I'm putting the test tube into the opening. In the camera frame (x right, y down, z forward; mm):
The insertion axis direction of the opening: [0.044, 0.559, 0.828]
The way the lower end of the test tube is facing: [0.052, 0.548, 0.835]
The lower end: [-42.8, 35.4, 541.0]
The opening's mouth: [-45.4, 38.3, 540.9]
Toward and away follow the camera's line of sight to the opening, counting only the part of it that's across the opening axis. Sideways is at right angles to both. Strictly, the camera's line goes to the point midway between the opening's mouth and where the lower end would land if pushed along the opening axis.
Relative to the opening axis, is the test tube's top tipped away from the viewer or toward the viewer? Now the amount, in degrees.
1 degree toward

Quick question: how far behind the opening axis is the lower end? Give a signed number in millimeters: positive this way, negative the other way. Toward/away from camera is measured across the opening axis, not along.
+1.8

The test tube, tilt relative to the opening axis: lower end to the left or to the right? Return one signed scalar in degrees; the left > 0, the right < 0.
-1

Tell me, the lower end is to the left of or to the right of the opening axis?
Right
